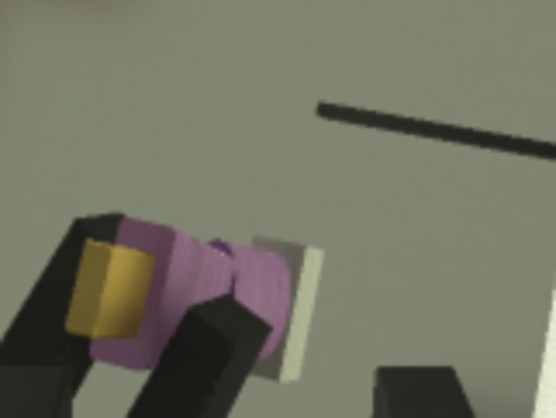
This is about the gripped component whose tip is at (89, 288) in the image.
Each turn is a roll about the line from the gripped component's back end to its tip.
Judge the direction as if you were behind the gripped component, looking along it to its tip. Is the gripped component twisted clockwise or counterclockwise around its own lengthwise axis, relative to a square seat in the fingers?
Clockwise
